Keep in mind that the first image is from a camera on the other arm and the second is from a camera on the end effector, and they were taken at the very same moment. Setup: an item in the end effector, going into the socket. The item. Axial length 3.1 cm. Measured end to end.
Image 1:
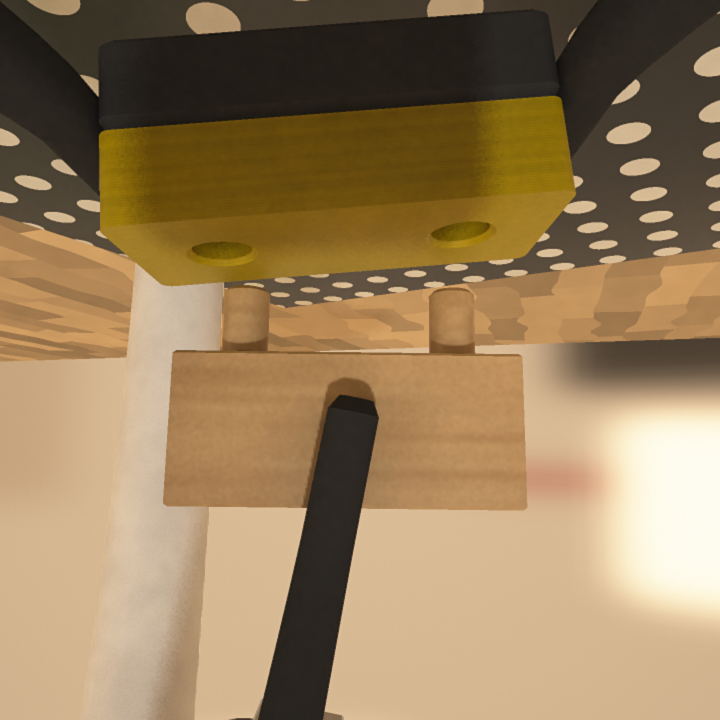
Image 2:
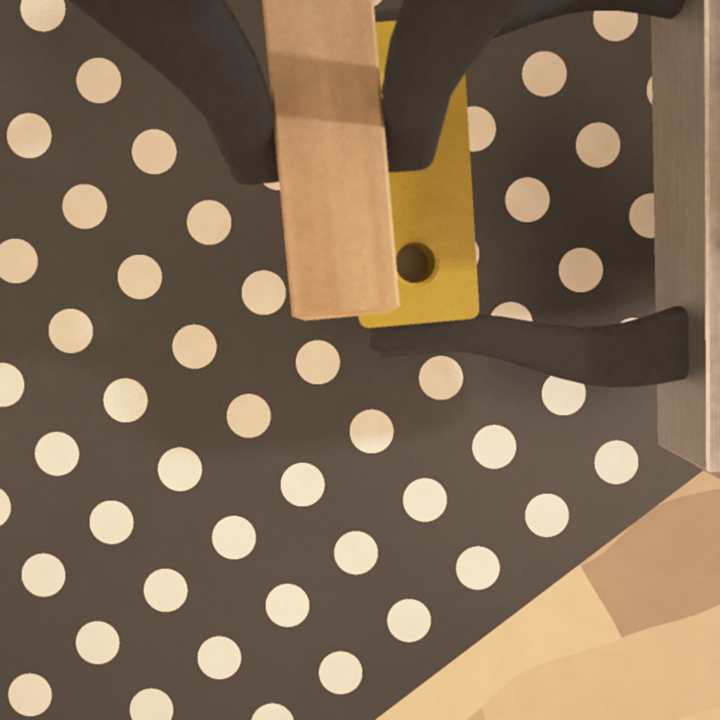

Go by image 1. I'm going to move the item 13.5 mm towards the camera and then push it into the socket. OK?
Not yet. Tilt the item's tail end 6° right, pivoting on its leading end. Then make that move, and slide it straight in.
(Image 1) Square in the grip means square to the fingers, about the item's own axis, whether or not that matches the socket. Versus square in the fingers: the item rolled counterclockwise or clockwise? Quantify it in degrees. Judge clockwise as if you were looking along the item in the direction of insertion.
0°
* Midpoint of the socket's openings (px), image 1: (342, 245)
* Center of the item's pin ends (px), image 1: (349, 291)
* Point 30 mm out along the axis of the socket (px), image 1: (361, 483)
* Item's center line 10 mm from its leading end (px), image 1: (348, 356)
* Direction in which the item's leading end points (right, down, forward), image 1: [0.01, -0.99, 0.16]
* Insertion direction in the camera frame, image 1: [-0.08, -0.98, 0.16]
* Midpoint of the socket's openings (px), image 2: (409, 177)
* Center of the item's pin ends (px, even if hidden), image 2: (335, 184)
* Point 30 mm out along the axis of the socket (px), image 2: (435, 136)
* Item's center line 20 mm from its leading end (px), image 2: (331, 147)
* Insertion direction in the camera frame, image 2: [-0.03, -0.14, 0.99]
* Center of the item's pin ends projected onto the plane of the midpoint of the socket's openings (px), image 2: (335, 186)
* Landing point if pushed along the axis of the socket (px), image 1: (348, 276)
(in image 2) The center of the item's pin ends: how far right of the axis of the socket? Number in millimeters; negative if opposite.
-13.4
